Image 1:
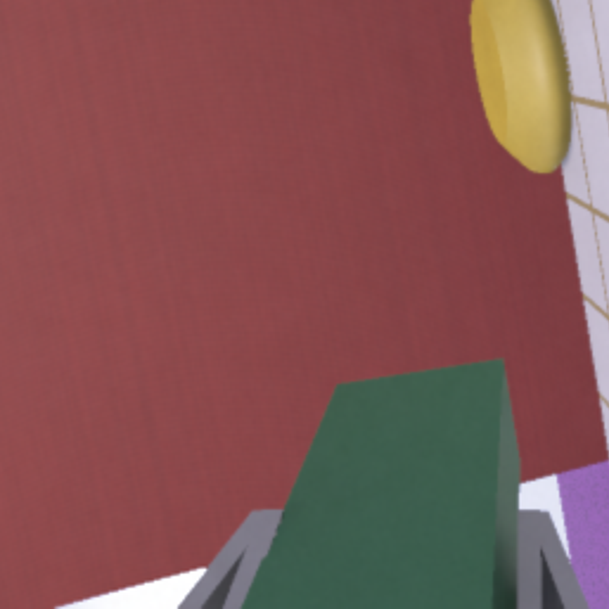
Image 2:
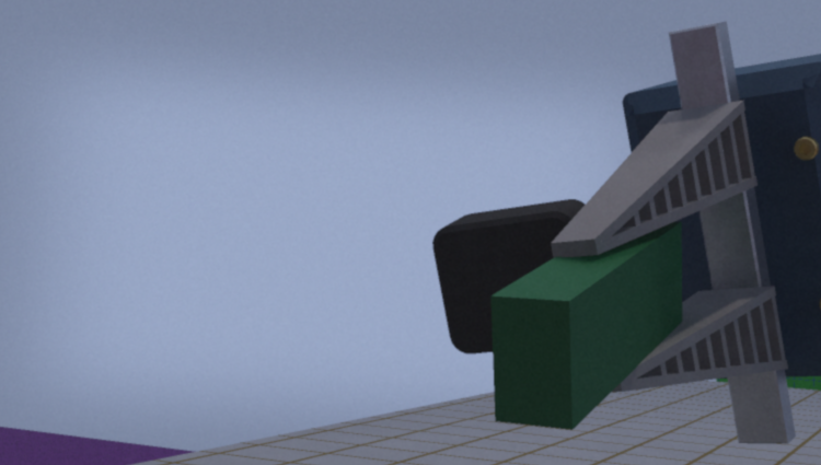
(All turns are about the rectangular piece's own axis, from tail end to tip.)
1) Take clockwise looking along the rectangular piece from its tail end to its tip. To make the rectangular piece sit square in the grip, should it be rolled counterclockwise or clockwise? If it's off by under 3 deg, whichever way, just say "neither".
Clockwise
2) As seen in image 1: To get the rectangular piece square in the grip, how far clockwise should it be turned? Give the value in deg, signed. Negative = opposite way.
+9
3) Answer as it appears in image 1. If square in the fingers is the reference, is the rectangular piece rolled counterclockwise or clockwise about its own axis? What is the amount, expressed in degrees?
9 deg counterclockwise
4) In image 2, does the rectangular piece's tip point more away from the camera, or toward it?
Toward
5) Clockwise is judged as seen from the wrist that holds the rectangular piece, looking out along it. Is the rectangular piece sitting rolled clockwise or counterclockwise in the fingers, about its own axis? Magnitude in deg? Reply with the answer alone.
9 deg counterclockwise
